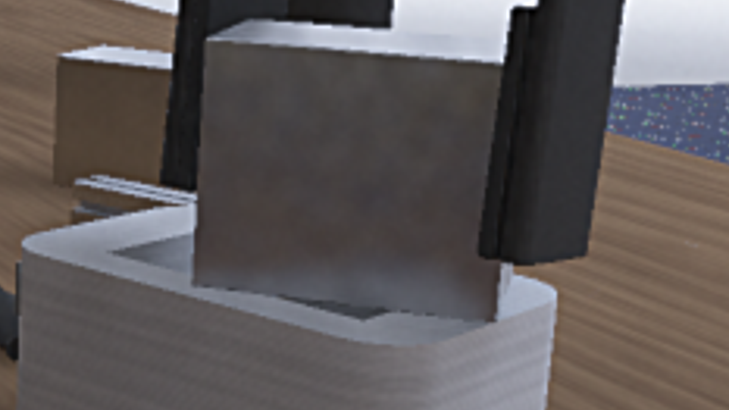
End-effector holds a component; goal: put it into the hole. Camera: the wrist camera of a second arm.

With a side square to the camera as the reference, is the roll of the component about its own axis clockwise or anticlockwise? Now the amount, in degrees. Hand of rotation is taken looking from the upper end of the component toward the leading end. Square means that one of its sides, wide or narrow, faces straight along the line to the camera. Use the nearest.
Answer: 8° clockwise
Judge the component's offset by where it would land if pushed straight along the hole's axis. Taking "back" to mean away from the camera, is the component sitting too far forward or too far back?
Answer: too far forward
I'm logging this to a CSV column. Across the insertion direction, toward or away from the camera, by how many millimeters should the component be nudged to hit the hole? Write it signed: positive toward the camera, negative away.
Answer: -6
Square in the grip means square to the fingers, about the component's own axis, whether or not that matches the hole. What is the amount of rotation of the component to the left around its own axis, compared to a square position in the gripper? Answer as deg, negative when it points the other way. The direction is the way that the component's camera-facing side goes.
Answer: -24
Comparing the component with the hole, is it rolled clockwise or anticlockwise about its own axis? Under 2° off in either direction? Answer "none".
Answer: Anticlockwise
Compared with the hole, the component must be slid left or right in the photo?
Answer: Left
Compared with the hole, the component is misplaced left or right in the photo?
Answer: Right
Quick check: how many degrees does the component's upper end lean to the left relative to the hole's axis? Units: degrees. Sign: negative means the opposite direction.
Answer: 0
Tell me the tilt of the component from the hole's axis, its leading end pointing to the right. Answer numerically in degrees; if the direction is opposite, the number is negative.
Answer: 0
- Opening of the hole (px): (289, 267)
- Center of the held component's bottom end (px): (355, 282)
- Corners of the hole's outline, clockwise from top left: (105, 252), (229, 223), (479, 282), (363, 320)
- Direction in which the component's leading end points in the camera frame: [-0.05, 0.97, 0.23]
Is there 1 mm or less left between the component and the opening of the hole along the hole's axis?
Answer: Yes
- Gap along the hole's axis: 0 mm
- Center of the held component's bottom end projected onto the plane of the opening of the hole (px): (355, 283)
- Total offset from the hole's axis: 10 mm
